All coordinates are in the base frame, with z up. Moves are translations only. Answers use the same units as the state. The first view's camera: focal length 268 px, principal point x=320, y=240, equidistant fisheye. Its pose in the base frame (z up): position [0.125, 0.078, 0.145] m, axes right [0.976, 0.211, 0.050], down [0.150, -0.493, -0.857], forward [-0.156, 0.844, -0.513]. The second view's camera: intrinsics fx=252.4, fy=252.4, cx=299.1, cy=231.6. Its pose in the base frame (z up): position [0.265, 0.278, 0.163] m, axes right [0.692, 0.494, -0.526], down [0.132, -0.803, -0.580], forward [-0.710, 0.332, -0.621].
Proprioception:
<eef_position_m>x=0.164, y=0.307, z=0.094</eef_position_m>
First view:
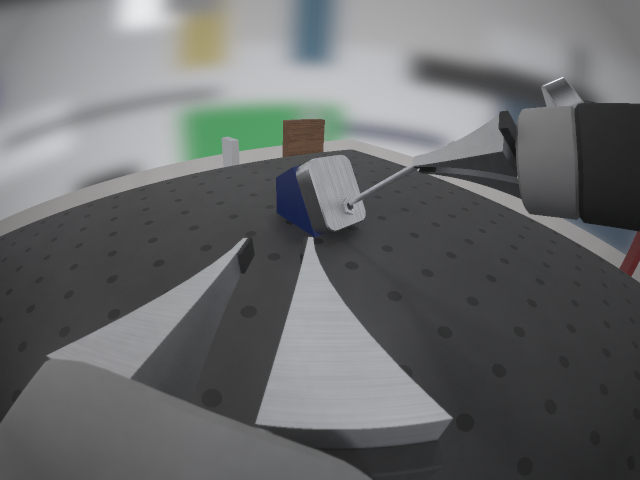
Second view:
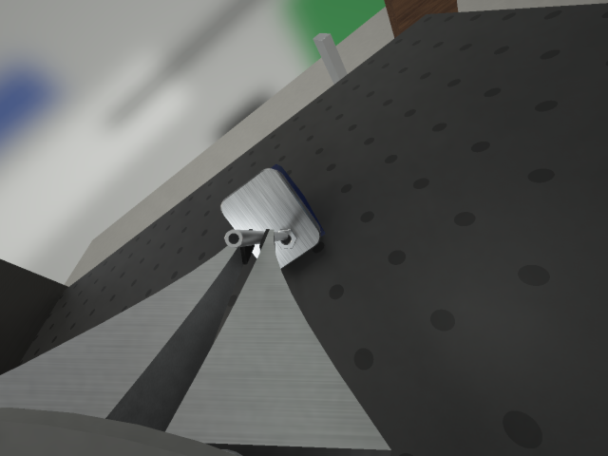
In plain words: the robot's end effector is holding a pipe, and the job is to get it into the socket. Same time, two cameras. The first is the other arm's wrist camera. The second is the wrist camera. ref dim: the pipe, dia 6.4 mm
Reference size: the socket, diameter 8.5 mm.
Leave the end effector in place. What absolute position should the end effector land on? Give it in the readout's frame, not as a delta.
x=0.164, y=0.307, z=0.094
